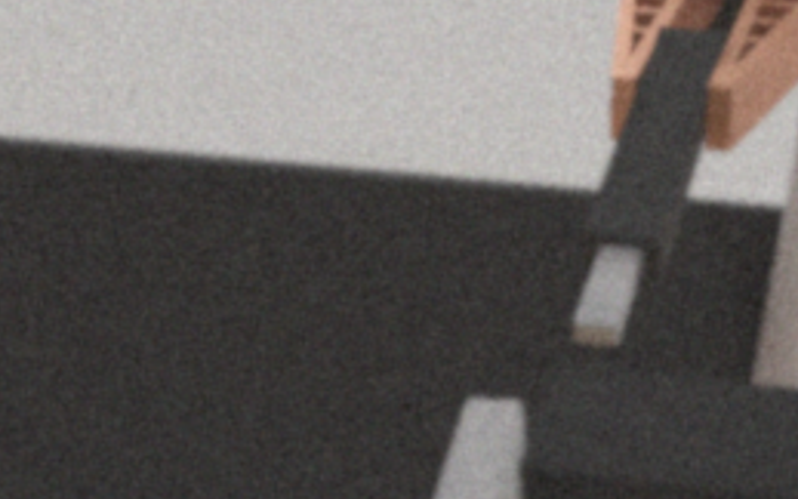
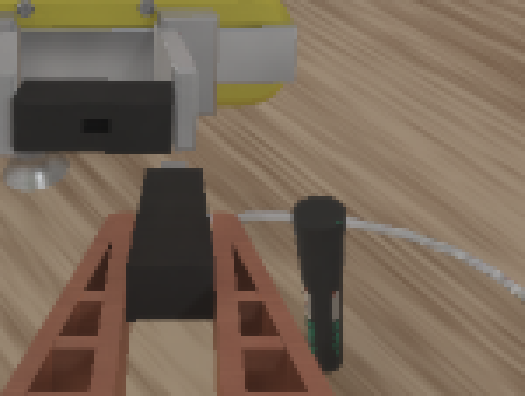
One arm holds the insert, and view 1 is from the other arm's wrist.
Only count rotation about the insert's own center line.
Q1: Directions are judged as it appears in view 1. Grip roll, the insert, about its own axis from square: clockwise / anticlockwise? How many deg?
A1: 0.0°

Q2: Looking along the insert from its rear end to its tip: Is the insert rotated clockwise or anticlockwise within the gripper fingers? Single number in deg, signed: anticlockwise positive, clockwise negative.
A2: 0.0

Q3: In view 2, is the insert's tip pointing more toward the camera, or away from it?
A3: Away
